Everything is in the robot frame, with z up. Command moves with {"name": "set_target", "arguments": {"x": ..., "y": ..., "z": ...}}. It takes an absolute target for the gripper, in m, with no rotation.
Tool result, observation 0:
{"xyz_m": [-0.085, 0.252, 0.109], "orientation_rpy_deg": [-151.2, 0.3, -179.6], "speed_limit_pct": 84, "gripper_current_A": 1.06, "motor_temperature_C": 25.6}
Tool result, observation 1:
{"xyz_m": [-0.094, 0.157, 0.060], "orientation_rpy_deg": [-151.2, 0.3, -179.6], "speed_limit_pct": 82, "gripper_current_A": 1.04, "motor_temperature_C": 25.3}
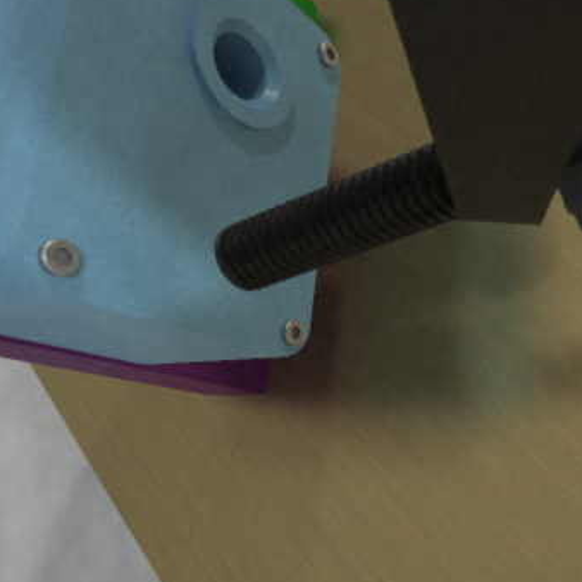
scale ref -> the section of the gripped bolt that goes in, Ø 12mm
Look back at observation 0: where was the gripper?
[-0.085, 0.252, 0.109]
